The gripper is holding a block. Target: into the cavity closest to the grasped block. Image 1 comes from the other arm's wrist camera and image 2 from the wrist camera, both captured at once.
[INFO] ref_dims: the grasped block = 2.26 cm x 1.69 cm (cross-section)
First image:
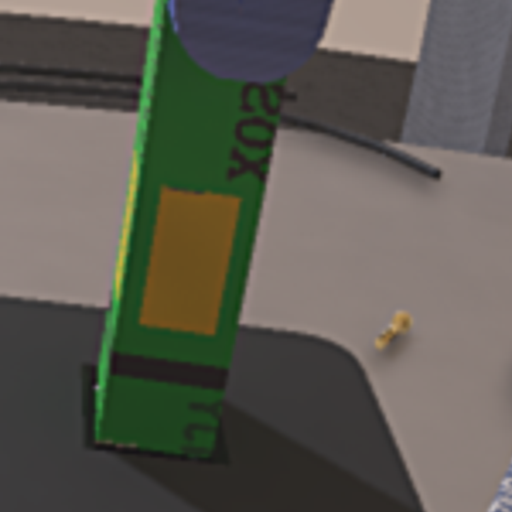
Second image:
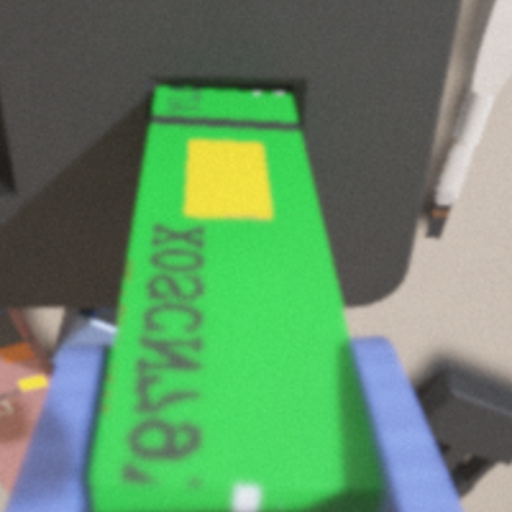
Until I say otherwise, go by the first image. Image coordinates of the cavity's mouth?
[152, 411]

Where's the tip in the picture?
[152, 412]

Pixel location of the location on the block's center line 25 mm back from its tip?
[179, 261]

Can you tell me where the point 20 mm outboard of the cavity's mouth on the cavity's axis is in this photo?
[174, 292]

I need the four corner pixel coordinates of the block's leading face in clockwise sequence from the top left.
[98, 371], [202, 386], [210, 458], [95, 442]

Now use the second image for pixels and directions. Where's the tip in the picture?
[221, 136]

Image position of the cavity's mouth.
[225, 136]

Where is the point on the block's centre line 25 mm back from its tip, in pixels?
[223, 211]

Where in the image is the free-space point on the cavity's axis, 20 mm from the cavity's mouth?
[227, 194]

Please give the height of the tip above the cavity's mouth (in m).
0.0002 m

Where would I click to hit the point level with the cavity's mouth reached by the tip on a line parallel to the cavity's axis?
[221, 135]

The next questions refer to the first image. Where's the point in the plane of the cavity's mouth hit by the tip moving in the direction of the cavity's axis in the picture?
[151, 413]

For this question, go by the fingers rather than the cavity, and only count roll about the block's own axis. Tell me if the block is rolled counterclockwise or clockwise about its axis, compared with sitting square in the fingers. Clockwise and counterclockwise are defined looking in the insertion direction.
clockwise

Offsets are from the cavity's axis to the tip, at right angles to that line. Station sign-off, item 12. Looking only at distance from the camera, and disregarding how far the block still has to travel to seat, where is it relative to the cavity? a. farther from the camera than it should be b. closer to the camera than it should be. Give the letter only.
b

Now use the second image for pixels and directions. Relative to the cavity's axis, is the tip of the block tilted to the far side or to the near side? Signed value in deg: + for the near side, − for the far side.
0
